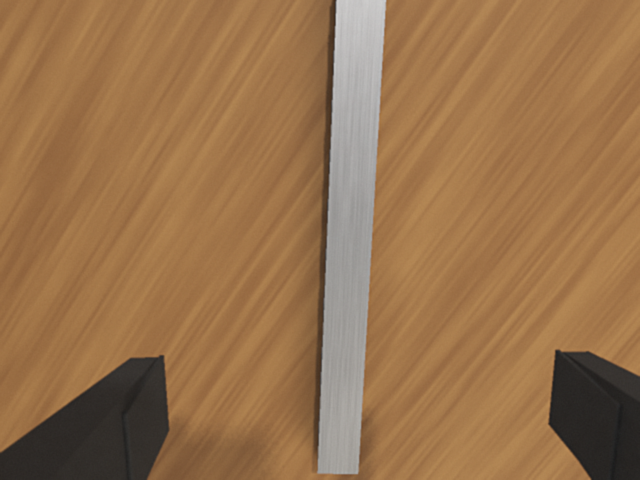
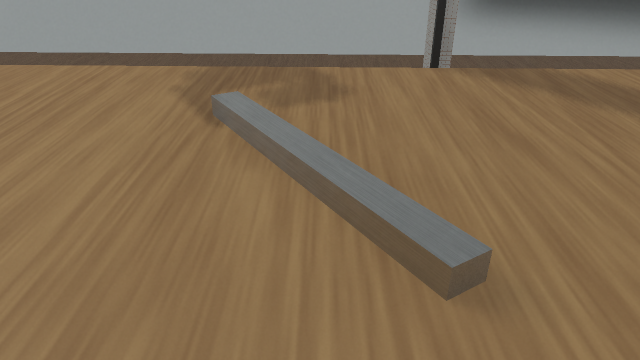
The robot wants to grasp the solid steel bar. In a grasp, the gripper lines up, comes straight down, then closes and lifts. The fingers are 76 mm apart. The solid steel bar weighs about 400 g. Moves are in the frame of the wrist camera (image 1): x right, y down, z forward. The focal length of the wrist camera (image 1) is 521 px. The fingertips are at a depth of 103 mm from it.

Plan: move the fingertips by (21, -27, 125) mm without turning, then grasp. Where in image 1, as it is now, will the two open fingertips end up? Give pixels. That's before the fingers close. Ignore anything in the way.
(300, 247) and (473, 245)

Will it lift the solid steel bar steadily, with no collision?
Yes

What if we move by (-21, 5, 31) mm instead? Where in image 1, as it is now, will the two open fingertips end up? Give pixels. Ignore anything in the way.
(121, 376) and (417, 372)

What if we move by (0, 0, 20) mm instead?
(191, 368) and (514, 363)

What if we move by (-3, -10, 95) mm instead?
(232, 293) and (432, 291)

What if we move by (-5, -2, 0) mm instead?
(143, 380) and (528, 374)

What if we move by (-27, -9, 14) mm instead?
(65, 333) and (406, 329)

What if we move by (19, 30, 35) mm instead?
(277, 468) and (562, 463)

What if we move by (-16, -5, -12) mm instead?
(51, 382) and (490, 376)
